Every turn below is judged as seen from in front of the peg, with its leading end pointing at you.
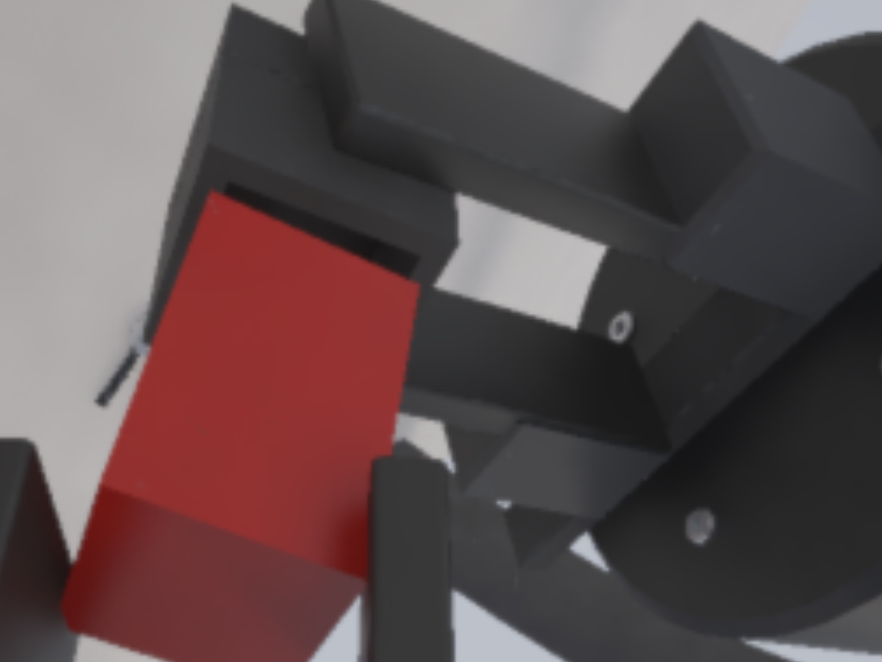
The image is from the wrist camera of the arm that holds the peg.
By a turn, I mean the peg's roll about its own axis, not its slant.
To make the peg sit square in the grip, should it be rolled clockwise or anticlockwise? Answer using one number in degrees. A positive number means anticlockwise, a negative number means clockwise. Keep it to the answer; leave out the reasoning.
-19.9
